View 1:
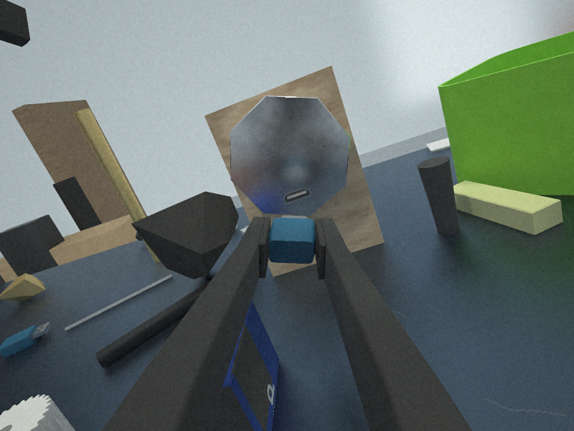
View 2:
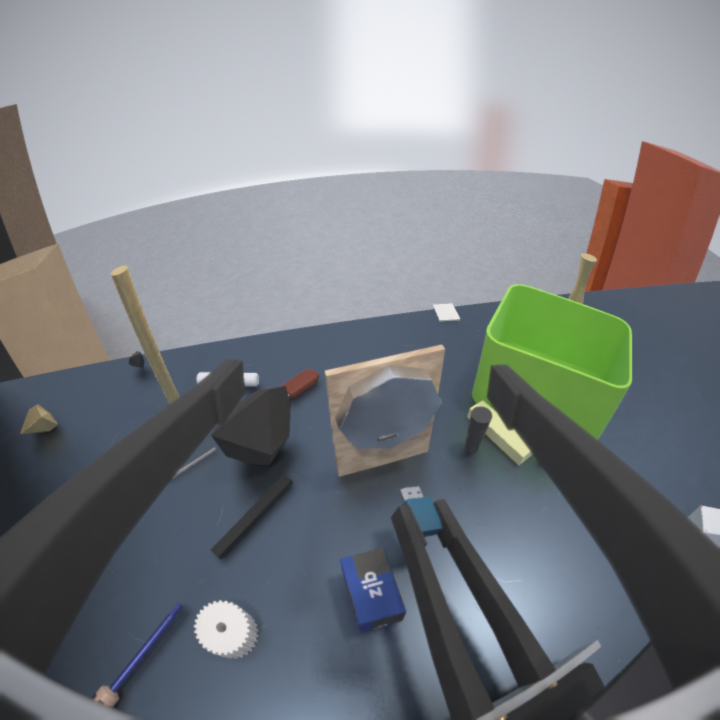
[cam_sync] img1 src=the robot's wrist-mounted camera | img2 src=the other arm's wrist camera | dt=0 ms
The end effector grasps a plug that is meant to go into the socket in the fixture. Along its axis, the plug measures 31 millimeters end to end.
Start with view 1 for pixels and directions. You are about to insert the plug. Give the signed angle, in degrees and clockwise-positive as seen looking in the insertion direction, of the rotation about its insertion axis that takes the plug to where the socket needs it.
-21°
